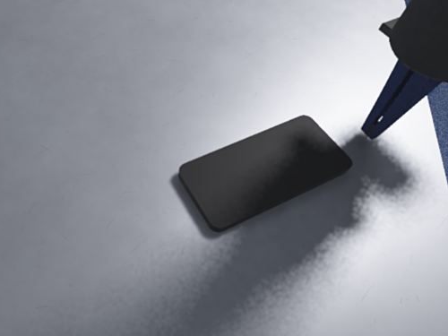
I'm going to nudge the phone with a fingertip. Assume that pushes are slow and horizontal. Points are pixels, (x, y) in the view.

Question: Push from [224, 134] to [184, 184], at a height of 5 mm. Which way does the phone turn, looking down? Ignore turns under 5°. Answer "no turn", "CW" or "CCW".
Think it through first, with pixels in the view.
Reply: In the view, it goes mostly down.
The center of mass is at [264, 168].
The push's line passes left of the center of mass.
Pushing down, left of the center of mass, turns it counterclockwise.
Answer: CCW
